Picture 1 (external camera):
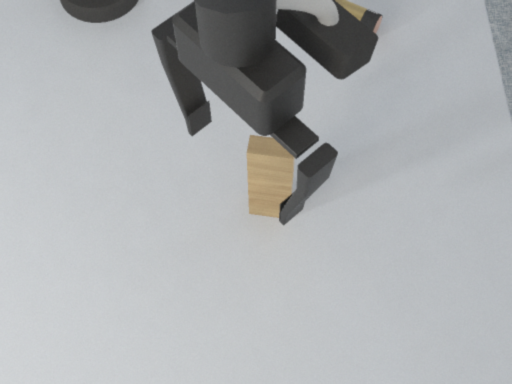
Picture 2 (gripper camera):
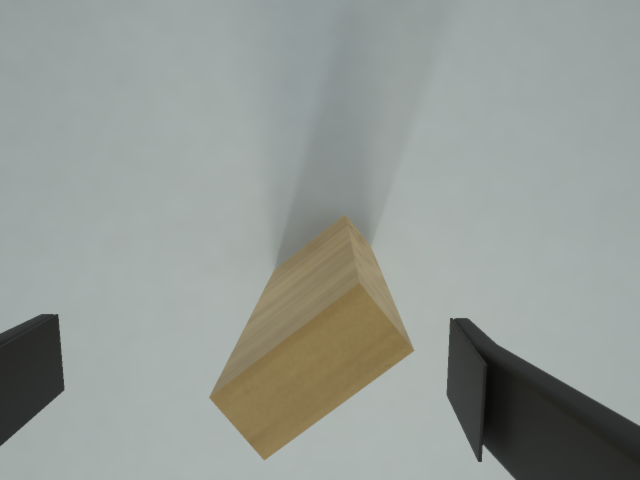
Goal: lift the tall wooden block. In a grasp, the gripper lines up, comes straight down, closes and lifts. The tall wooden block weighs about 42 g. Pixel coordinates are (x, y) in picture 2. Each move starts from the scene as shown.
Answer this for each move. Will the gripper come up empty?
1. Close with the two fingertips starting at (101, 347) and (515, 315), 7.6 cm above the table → No
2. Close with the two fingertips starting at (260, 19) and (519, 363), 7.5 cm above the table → Yes
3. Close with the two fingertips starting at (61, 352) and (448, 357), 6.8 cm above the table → Yes
